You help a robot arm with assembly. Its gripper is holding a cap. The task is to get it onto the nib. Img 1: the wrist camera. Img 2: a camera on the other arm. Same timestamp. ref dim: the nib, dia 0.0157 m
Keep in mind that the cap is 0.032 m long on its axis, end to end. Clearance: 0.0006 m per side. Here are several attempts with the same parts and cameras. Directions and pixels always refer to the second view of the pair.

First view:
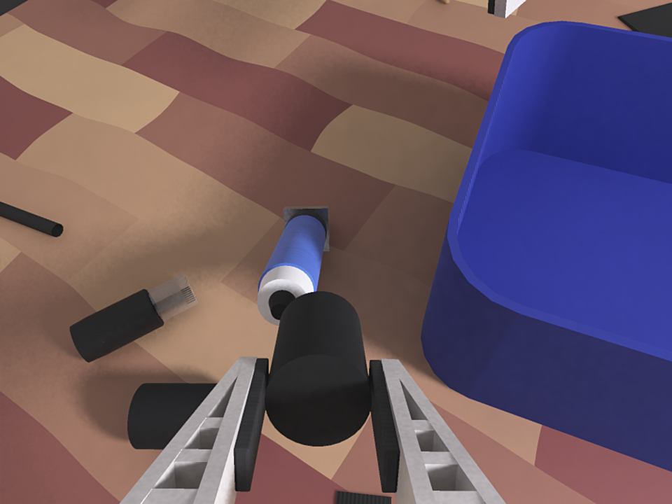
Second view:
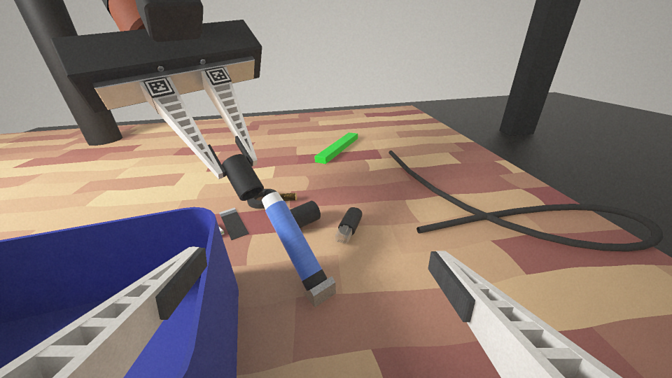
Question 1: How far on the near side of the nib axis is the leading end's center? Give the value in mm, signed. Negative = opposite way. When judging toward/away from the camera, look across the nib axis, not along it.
0.2
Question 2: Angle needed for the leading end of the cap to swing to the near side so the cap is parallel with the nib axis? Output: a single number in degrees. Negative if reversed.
1
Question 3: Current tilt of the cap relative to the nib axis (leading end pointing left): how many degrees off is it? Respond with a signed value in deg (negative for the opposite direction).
-3
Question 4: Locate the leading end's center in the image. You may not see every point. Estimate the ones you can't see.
(252, 193)

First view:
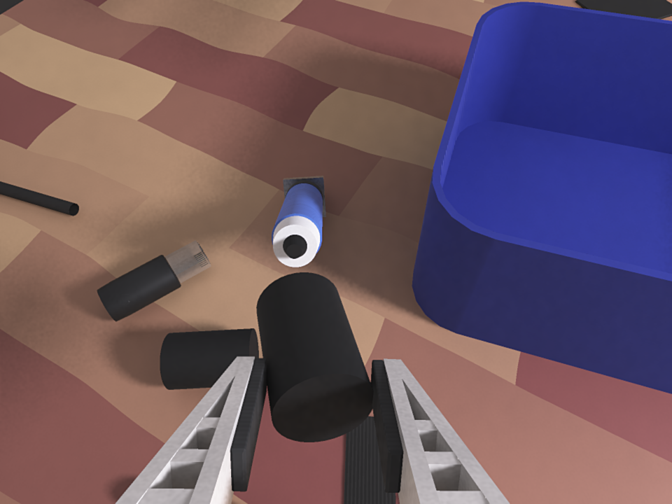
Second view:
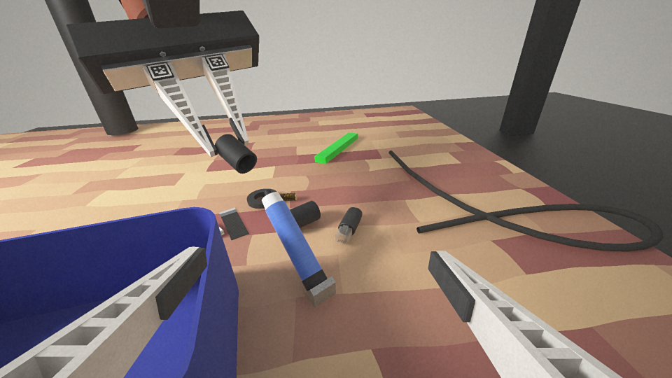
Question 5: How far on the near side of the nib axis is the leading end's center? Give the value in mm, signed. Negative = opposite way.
-3.2
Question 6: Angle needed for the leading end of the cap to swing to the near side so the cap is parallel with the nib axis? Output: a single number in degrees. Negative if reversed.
-14
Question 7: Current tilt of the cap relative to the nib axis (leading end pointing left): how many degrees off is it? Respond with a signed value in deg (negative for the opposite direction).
-16
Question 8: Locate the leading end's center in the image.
(246, 163)
